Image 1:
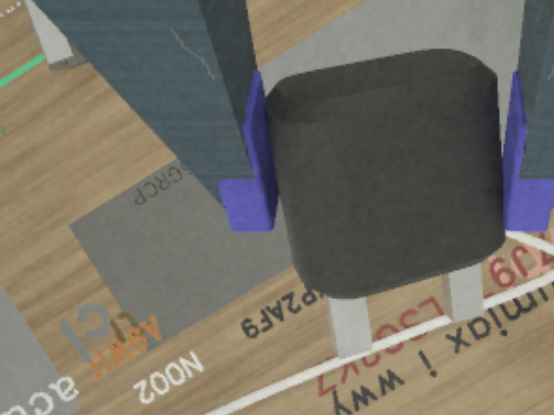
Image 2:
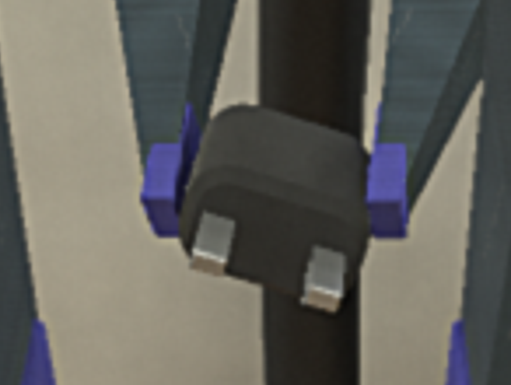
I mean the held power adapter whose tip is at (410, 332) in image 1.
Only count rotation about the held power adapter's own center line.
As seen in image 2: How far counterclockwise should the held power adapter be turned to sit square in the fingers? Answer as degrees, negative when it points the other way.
21
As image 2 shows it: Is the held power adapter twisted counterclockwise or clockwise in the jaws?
clockwise
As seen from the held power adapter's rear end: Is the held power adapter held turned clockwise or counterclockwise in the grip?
counterclockwise
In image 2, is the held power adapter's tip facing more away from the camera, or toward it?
toward
